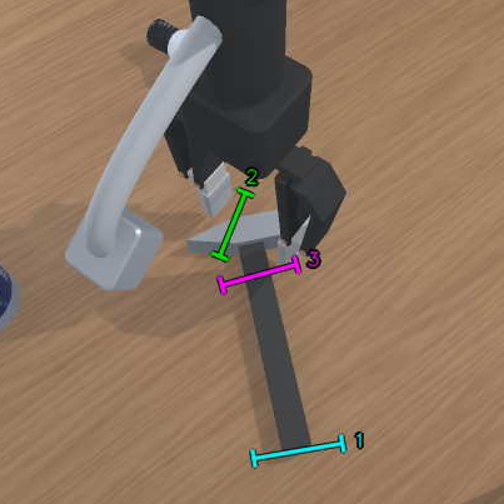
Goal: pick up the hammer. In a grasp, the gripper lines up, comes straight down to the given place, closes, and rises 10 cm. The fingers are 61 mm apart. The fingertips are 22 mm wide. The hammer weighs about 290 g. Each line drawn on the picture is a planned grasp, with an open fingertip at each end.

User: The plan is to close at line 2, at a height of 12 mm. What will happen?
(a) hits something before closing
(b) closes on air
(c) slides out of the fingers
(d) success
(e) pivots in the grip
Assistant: d
